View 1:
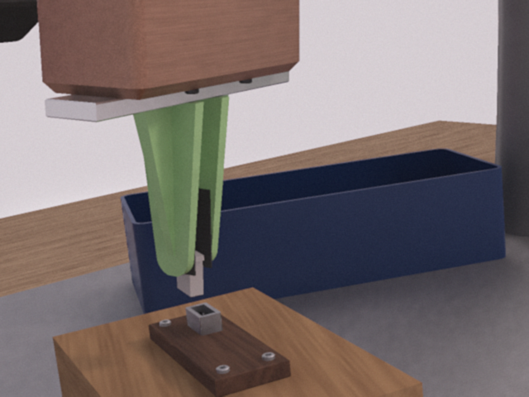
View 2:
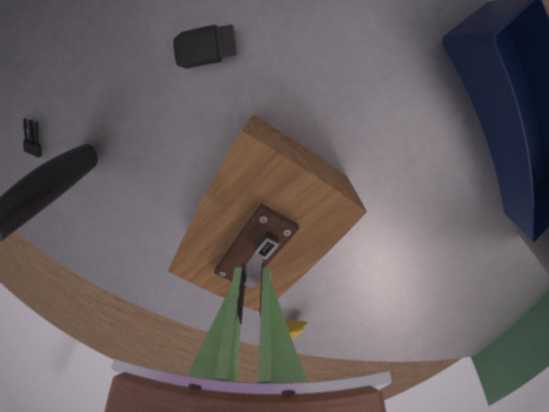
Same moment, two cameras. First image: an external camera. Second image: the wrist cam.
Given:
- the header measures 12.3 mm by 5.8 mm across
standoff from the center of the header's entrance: 9.8 mm
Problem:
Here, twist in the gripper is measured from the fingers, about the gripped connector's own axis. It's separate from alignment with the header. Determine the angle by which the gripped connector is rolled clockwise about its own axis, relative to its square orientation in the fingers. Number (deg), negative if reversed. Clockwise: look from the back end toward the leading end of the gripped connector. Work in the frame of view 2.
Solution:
28.7
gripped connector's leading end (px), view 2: [254, 259]
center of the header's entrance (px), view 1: [202, 309]
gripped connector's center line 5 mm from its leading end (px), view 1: [189, 279]
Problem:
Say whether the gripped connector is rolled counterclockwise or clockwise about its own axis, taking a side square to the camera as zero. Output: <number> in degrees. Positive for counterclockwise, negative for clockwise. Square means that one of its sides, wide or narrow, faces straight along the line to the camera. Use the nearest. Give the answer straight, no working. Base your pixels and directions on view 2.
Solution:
-22.2
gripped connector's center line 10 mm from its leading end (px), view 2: [253, 272]
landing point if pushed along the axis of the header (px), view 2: [256, 249]
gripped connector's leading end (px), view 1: [190, 291]
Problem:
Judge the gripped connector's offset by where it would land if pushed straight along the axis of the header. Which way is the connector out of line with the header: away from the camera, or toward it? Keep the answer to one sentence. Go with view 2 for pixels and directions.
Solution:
It is out of line away from the camera.
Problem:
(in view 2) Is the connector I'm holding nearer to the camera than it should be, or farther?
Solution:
It's farther than it should be.
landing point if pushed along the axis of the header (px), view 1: [193, 315]
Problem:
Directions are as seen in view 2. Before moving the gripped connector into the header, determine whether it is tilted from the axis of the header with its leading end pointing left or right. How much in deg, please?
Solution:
2.0° left
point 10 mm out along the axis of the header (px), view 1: [199, 285]
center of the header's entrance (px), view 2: [266, 249]
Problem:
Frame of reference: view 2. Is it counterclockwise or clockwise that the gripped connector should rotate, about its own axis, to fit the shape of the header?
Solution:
clockwise
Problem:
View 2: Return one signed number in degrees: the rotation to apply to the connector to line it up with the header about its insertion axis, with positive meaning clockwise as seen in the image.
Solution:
4.0
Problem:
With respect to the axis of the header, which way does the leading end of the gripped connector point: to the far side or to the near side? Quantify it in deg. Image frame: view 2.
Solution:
5.2° to the near side
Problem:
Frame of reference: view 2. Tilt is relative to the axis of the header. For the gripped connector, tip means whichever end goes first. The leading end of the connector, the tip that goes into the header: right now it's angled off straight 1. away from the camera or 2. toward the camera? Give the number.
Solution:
2
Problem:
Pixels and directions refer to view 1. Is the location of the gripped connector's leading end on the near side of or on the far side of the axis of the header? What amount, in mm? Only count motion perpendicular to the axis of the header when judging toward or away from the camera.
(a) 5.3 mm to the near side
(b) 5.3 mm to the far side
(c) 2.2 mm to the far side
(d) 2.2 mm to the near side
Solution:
a
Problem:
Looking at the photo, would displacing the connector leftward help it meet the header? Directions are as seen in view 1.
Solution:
No
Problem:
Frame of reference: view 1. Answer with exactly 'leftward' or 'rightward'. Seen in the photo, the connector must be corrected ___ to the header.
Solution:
rightward
